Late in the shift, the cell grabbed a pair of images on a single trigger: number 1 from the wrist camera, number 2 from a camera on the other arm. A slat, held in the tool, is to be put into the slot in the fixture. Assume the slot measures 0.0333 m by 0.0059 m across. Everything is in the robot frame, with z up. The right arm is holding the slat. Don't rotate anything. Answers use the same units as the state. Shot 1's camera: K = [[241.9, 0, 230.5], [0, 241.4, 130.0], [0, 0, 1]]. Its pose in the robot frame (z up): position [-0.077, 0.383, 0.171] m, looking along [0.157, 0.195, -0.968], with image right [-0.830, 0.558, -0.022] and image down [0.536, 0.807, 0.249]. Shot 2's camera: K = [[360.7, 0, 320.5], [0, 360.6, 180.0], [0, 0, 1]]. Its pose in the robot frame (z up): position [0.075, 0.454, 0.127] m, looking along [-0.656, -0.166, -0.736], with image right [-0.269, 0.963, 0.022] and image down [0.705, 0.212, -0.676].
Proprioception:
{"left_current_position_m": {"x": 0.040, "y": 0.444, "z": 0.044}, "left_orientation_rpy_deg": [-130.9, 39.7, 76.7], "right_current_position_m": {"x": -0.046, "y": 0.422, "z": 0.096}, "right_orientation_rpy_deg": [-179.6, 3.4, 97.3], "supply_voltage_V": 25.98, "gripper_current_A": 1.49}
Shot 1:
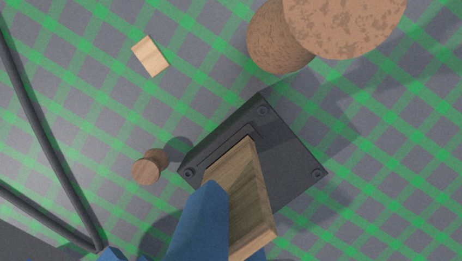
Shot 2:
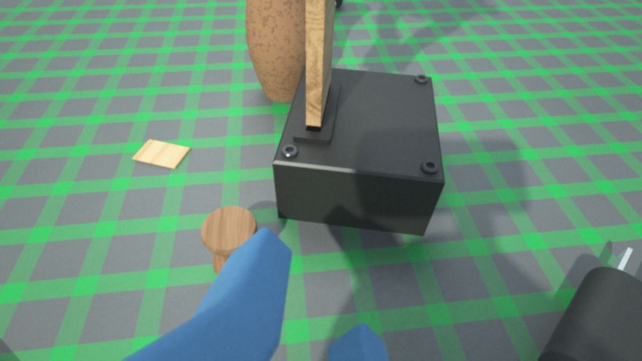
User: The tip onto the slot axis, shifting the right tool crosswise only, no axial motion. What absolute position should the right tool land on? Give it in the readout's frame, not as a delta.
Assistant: {"x": -0.046, "y": 0.422, "z": 0.096}
